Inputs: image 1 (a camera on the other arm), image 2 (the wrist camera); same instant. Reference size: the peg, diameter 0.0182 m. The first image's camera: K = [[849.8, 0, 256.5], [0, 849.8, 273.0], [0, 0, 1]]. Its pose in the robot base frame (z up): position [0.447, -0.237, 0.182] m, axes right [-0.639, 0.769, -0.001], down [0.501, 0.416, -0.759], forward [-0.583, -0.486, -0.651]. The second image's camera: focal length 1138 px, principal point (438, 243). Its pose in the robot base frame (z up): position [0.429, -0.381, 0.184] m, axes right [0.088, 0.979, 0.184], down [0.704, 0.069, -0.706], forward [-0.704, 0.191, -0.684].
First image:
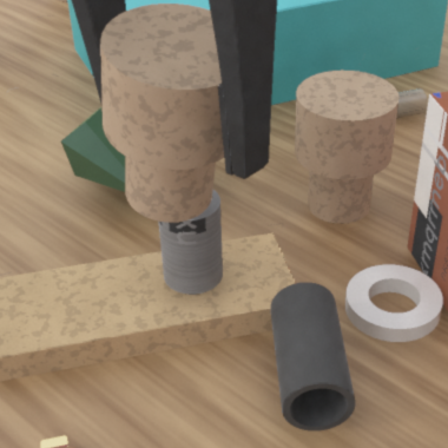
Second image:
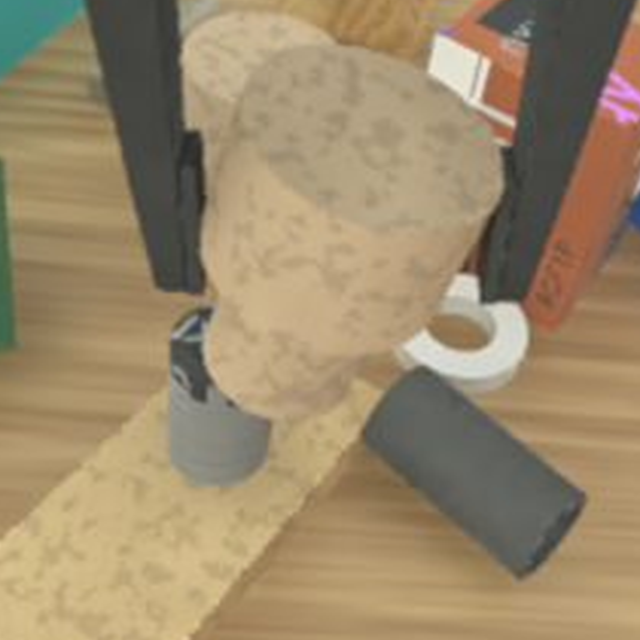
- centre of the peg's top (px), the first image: (188, 195)
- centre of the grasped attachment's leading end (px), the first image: (169, 192)
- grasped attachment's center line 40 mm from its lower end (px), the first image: (176, 63)
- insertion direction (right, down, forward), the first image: [0.00, 0.76, 0.65]
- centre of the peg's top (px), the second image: (227, 335)
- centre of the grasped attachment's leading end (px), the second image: (279, 358)
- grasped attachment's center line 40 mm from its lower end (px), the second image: (363, 162)
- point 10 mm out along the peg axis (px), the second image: (230, 293)
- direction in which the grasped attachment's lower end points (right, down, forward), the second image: [-0.35, 0.67, 0.66]
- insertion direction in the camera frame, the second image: [-0.18, 0.71, 0.68]
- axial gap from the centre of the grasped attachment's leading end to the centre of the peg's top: 12.2 mm
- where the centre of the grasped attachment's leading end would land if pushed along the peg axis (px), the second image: (272, 408)
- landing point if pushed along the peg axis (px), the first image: (172, 229)
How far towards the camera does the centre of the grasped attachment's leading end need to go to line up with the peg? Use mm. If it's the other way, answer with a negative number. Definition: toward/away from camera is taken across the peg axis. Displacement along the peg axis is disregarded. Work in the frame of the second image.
-13.9
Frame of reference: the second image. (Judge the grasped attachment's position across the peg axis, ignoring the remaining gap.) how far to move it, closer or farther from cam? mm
farther, 13.9 mm
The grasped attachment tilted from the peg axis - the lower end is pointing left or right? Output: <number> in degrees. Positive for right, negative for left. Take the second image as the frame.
-10
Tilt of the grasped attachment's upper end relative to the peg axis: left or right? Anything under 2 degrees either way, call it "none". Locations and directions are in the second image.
right
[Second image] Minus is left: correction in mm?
-8.3 mm
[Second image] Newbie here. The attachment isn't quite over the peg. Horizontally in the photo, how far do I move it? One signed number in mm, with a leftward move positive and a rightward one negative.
+8.3 mm
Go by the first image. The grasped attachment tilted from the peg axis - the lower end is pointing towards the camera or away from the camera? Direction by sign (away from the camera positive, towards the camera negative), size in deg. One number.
8
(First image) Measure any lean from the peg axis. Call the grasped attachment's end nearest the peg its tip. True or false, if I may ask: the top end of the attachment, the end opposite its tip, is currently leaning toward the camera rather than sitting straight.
True
